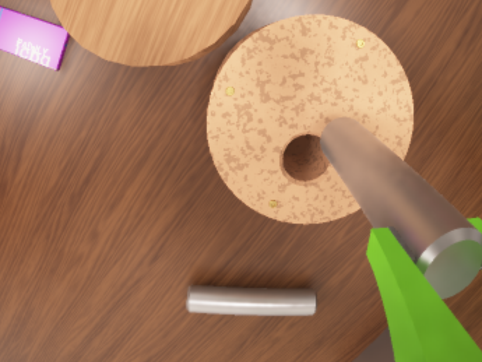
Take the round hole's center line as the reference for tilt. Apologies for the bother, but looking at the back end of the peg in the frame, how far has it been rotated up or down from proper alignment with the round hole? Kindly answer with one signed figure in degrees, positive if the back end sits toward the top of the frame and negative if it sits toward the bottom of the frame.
-2.8°
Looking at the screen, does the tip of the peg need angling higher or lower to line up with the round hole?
Lower
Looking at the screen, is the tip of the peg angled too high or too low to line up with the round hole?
Too high
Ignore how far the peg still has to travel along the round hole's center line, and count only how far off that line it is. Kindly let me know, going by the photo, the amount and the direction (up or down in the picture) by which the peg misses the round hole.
Up, 13 mm
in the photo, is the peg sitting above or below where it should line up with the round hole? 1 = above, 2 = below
1
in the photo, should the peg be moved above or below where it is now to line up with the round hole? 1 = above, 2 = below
2
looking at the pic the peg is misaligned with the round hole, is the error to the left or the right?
to the right
